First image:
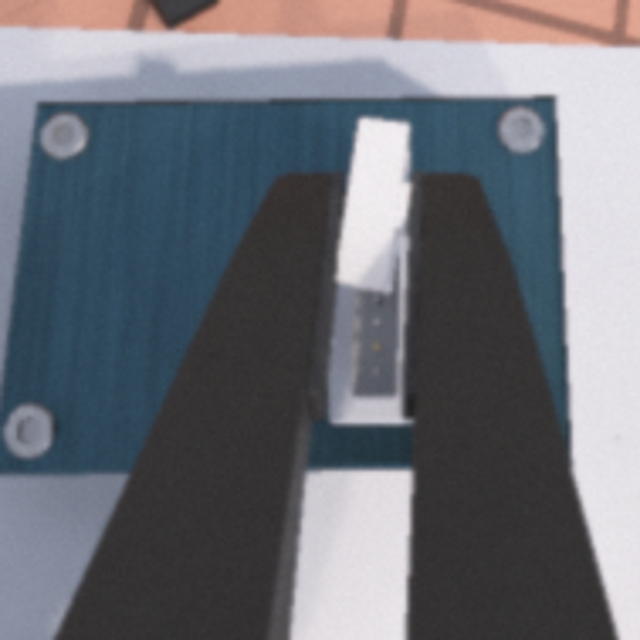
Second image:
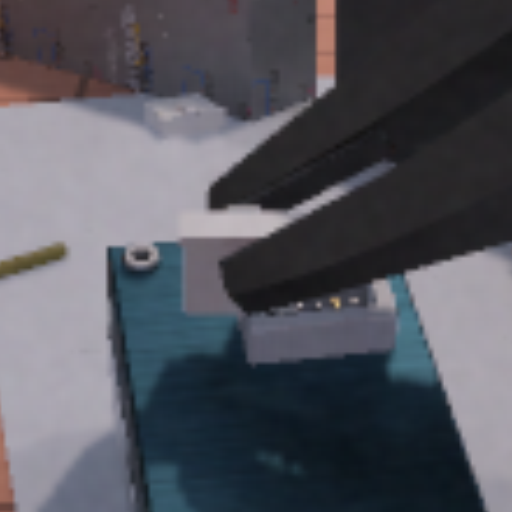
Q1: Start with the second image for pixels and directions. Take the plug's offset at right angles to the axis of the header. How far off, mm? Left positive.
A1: 12.6 mm

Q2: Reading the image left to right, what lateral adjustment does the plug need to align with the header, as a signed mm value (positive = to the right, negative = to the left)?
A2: +12.6 mm

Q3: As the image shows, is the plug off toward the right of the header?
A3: No

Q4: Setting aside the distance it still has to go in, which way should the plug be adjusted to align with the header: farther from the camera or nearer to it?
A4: Farther

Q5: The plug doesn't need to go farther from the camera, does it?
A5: Yes, it does.

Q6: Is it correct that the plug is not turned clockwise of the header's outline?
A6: No

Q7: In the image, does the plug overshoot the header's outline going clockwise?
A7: Yes.

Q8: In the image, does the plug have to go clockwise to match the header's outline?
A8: No.

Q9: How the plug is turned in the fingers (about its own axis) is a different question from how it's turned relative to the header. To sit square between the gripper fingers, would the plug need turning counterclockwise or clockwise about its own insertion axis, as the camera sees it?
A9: Counterclockwise
